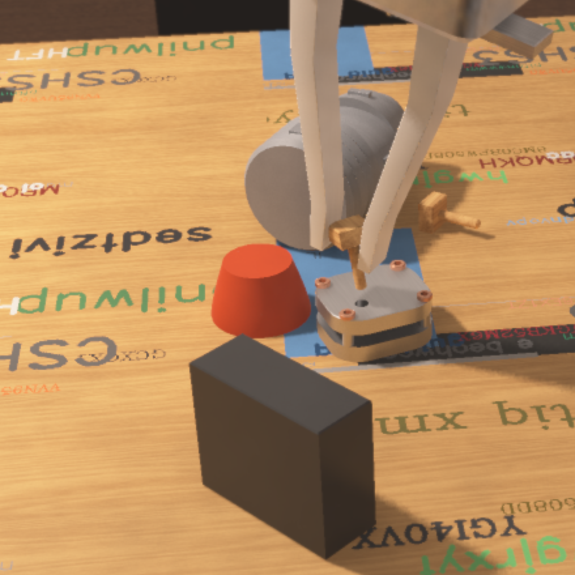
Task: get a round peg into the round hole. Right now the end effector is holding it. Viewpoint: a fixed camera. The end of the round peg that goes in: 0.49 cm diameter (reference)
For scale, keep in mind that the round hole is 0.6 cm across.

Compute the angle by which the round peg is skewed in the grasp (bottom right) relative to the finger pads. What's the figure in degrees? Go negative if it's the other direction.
23.5

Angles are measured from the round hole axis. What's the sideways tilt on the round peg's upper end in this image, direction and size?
Left, 8.5°

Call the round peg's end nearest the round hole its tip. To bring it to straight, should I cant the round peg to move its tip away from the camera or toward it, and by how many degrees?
Tip away from the camera, 9.4°

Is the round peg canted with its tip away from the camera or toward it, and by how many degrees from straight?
Tip toward the camera, 9.4°

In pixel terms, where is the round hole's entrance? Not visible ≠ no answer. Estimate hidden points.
(361, 303)

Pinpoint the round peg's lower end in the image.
(361, 288)

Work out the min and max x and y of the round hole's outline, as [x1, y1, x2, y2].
[354, 299, 368, 307]

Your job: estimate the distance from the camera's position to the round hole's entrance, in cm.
64.6 cm

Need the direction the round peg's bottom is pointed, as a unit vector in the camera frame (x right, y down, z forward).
[0.16, 0.90, 0.41]

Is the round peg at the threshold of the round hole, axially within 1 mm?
No

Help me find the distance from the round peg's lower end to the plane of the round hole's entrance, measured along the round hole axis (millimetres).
7.2

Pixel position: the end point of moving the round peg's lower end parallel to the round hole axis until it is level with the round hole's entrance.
(362, 302)
